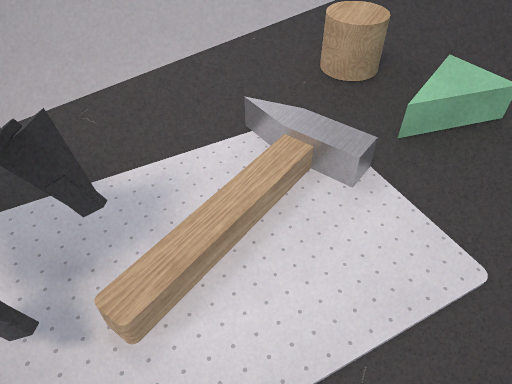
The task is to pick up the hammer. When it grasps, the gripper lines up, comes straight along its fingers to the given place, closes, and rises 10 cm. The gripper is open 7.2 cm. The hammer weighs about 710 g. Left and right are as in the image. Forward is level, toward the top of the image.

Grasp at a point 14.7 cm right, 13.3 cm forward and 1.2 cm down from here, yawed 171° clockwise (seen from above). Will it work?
No
